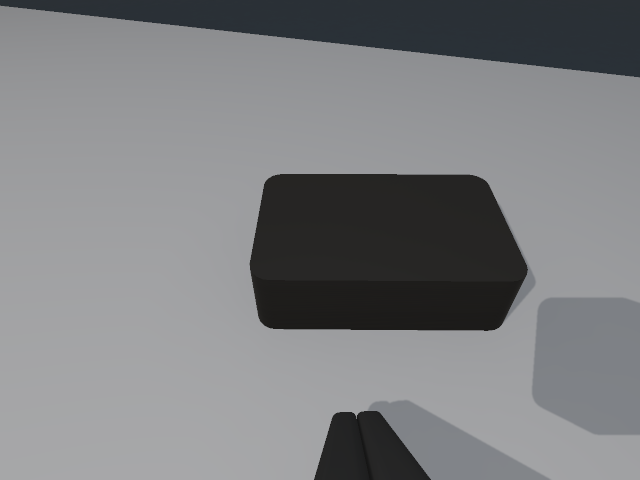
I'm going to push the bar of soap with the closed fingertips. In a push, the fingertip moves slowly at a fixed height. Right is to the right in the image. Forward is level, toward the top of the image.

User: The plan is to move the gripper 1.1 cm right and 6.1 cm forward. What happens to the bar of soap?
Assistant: It slides along with almost no turn.

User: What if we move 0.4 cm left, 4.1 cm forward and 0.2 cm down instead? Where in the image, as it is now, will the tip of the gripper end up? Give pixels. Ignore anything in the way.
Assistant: (335, 297)
